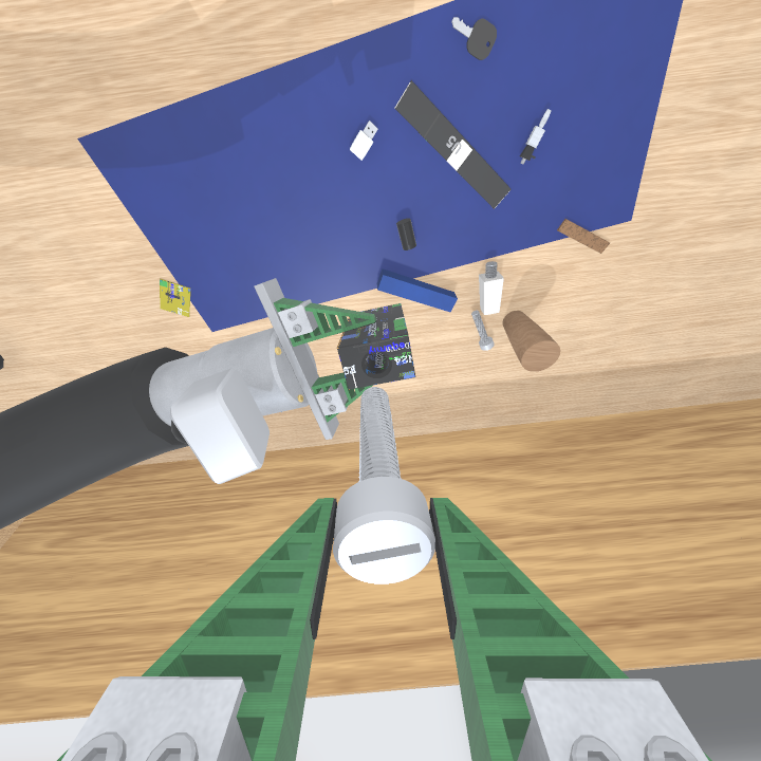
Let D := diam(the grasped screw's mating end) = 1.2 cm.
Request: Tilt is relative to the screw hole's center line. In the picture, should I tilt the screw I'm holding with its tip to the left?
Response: No
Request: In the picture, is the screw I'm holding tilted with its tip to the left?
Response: Yes
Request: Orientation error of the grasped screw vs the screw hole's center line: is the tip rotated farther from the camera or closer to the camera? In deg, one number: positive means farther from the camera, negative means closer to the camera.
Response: 0
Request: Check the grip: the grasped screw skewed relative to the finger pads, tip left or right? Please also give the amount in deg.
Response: left, 3°
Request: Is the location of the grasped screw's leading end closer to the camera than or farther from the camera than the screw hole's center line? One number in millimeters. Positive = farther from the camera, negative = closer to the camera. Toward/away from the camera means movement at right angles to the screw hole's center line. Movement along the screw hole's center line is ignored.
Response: -2.4
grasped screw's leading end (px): (374, 398)
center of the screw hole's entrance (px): (376, 364)
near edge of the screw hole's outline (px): (377, 353)
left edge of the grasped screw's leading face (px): (360, 398)
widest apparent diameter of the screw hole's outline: 23 px
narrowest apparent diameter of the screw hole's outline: 22 px
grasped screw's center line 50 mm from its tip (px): (380, 482)
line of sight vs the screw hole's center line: 22°
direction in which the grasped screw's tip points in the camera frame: [-0.05, -0.42, 0.91]
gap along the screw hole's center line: 44.0 mm
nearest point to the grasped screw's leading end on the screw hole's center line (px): (374, 403)
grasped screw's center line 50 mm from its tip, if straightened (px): (370, 483)
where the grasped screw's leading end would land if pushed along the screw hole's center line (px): (376, 360)
